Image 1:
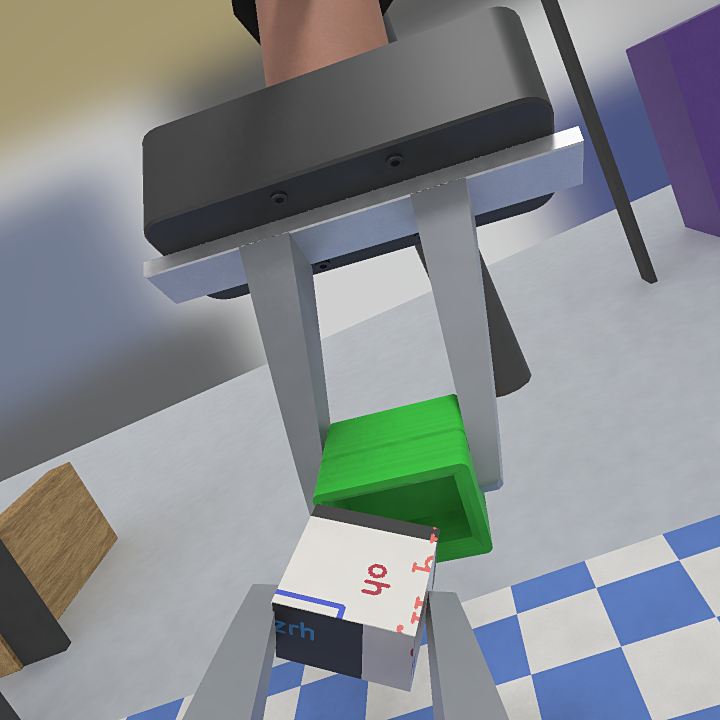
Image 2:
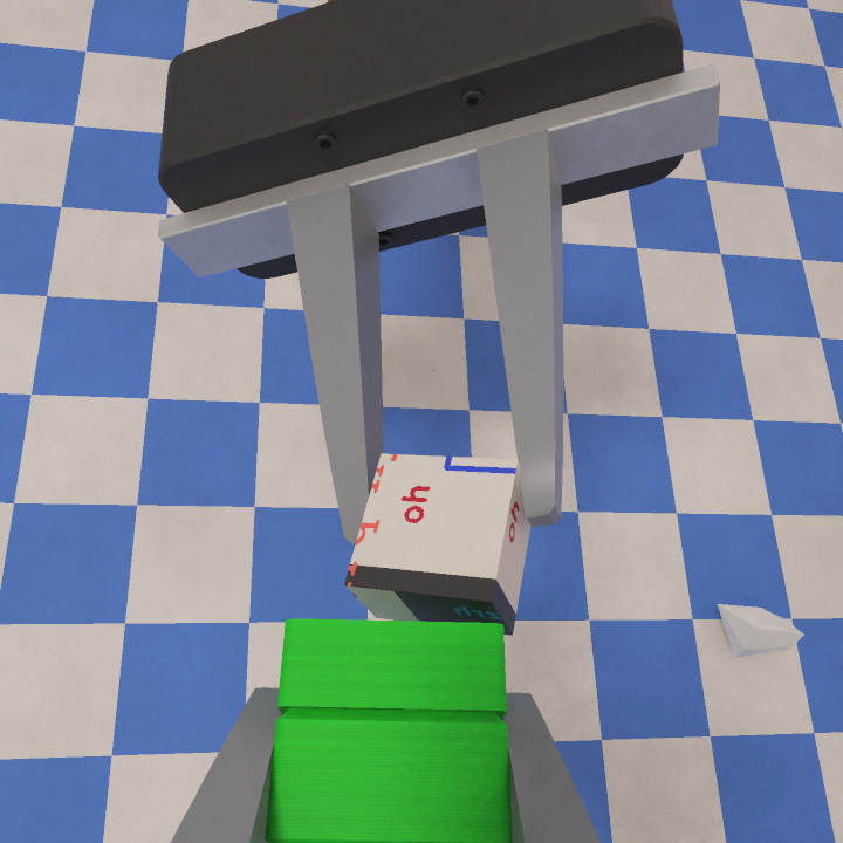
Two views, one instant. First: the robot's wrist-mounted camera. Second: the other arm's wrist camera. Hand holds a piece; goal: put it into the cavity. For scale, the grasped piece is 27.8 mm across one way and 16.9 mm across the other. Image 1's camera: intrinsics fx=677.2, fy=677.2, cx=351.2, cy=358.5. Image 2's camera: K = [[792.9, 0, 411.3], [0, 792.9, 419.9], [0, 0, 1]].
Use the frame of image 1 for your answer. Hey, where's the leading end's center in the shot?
(375, 542)

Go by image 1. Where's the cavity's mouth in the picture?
(403, 524)

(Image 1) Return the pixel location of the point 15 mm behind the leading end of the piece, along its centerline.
(358, 595)

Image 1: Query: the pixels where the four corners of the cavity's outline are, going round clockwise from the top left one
(332, 506), (454, 480), (473, 542), (356, 565)

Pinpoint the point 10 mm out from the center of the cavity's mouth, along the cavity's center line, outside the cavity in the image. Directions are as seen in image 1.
(402, 554)

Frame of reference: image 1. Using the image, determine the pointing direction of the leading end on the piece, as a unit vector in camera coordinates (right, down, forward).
[0.27, -0.50, 0.82]

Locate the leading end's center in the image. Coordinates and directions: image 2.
(429, 610)

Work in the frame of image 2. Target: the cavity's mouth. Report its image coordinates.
(394, 638)

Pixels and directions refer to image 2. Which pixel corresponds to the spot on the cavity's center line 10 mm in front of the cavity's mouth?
(396, 584)

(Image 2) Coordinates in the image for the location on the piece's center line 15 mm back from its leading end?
(445, 536)

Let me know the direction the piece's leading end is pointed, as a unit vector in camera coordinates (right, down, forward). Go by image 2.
[-0.22, 0.84, -0.50]

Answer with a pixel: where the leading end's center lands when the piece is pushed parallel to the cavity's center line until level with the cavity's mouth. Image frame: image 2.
(428, 638)

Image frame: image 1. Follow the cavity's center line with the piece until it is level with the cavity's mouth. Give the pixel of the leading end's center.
(377, 528)

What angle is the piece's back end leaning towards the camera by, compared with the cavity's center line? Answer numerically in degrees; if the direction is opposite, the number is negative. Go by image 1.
-6.0

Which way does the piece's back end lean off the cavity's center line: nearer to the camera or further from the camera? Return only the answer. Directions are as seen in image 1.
Further

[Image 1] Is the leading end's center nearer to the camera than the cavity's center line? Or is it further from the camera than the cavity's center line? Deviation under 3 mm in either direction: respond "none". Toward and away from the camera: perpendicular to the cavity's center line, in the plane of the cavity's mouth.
none

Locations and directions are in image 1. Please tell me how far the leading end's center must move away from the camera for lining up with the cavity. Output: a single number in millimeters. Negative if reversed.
-1.6

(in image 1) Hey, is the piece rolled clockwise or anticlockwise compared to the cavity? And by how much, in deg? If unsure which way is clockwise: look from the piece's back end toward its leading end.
19.7 degrees clockwise

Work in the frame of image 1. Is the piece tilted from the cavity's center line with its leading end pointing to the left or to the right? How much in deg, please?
10.7 degrees right
